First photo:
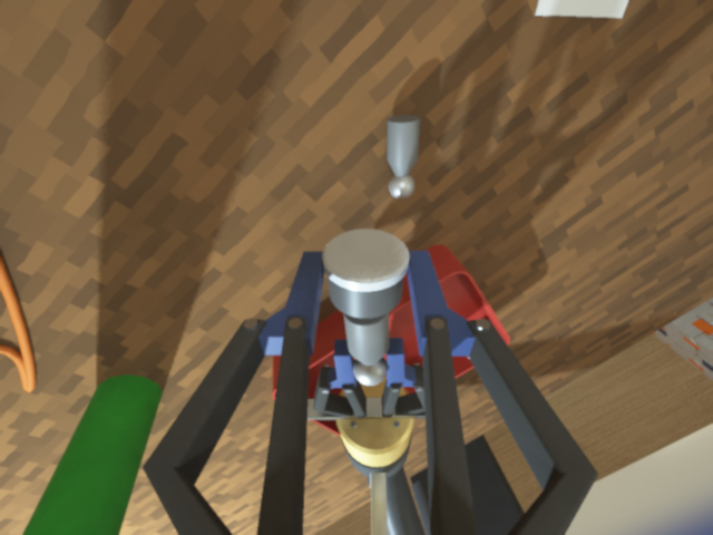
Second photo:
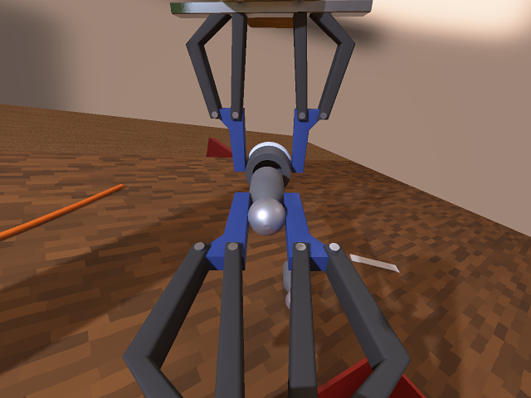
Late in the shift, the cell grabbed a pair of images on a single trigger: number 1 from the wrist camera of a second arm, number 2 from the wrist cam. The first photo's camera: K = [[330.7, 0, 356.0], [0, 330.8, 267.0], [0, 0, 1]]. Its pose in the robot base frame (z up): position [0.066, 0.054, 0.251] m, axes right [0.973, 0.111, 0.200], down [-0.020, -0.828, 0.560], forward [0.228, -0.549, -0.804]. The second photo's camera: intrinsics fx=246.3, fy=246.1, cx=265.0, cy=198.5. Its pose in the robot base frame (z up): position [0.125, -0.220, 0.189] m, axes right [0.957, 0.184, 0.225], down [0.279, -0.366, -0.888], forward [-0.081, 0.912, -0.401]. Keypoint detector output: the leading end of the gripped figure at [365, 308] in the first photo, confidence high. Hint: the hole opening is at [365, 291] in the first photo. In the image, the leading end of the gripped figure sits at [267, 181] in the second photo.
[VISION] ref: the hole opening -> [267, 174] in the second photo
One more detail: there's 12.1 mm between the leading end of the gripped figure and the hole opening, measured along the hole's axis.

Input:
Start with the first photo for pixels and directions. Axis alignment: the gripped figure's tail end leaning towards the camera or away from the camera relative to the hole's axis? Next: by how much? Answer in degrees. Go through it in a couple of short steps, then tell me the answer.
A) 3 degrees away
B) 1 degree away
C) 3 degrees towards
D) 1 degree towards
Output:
Leading end at [365, 308]
50 mm back along its center line: [370, 367]
If it were straight, that would be at [366, 364]
The difference has a component of 3.5 px towards the camera
At about 1.47 px/mm, that's 3.5 / 1.47 = 2.4 mm
Its tail end leans asin(2.4 / 50) = 3° that way, so its leading end points away from the camera
=> C

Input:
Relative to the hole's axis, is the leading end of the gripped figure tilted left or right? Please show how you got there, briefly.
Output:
Leading end at [365, 308]
50 mm back along its center line: [370, 367]
If it were straight, that would be at [366, 364]
The difference has a component of 4.1 px right
At about 1.67 px/mm, that's 4.1 / 1.67 = 2.5 mm
Its tail end leans asin(2.5 / 50) = 3° that way, so its leading end points left
=> left
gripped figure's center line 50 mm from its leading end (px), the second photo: [266, 217]
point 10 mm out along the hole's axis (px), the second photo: [267, 180]
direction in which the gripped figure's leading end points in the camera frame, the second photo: [0.01, -0.45, 0.90]
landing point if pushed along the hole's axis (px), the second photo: [267, 174]
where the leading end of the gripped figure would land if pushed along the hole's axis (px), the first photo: [365, 291]

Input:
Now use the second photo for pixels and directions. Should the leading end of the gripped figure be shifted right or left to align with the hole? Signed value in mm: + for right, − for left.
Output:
-0.1

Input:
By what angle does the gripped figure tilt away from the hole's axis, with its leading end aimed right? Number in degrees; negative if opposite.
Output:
-2
